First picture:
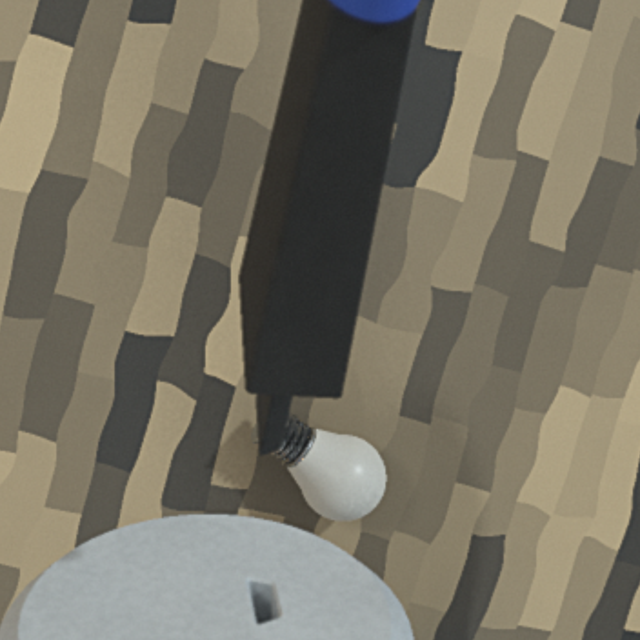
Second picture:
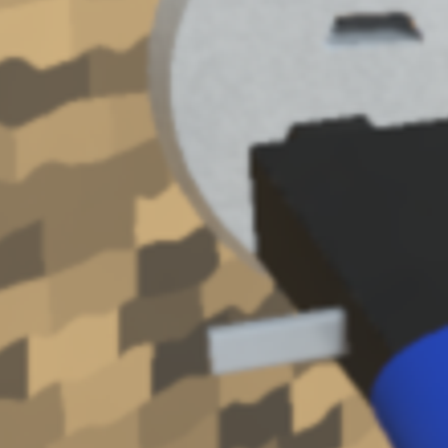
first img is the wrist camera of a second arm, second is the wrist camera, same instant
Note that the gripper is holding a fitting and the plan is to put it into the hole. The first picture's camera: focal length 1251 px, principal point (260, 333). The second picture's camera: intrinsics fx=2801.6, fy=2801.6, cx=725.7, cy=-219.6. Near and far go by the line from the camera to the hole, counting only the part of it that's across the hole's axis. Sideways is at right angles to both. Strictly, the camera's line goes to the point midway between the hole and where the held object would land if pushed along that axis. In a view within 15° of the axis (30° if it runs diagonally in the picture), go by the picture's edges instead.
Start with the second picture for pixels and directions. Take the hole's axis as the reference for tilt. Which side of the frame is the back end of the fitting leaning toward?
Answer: Right
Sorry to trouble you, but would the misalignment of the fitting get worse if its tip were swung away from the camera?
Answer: Yes
